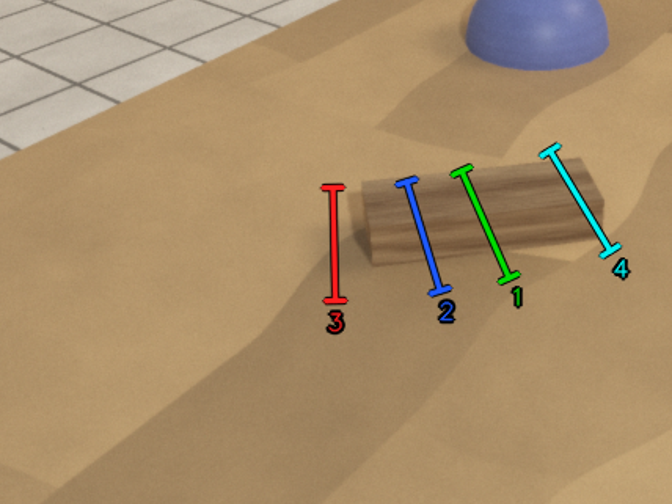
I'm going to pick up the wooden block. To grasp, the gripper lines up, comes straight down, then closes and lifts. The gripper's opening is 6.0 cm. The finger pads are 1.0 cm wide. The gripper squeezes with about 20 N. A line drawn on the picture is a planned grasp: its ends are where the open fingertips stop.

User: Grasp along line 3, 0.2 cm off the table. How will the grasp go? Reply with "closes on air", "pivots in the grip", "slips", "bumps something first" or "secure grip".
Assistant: closes on air
